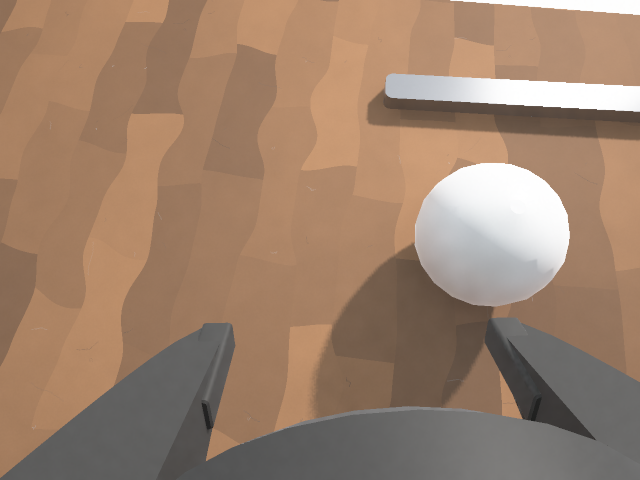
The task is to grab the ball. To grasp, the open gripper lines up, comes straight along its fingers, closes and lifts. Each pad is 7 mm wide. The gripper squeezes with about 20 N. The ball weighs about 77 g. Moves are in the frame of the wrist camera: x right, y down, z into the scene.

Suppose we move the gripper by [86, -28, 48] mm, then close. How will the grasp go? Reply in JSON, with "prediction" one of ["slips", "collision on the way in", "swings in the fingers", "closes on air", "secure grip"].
{"prediction": "collision on the way in"}
